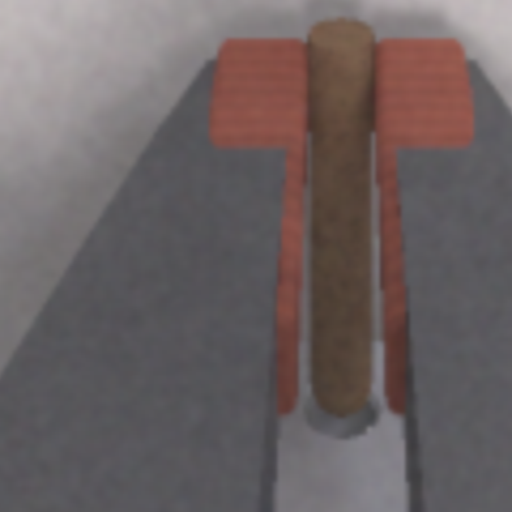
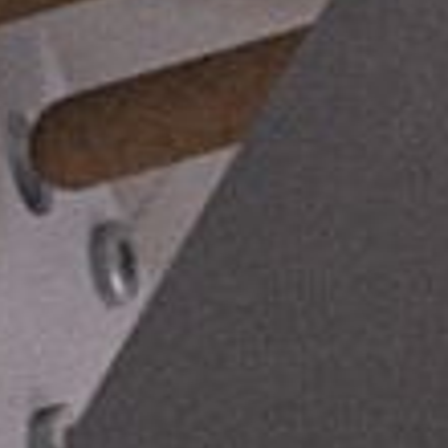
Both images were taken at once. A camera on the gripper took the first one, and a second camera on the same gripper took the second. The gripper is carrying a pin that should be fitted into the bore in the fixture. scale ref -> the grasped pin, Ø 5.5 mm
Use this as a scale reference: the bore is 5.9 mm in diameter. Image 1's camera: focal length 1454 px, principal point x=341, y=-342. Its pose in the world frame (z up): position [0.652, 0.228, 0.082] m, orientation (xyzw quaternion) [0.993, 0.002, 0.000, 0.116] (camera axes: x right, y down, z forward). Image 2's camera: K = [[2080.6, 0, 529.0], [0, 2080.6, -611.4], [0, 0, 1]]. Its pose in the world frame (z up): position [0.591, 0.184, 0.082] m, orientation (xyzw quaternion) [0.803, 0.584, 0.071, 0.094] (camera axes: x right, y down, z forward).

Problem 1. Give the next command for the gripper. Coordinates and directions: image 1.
It's lined up and straight, so push it straight in.
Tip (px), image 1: x=341, y=408
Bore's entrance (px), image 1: x=342, y=409
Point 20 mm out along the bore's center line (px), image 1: x=343, y=210
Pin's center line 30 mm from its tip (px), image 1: x=341, y=104
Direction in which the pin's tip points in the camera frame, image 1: [0.00, 0.97, 0.24]
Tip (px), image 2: x=33, y=154
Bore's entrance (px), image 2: x=31, y=156
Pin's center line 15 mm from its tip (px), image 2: x=269, y=85
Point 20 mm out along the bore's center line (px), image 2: x=348, y=63
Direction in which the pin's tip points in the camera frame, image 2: [-0.95, 0.30, 0.07]
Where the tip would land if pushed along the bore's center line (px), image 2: x=30, y=155
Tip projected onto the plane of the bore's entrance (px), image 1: x=341, y=409
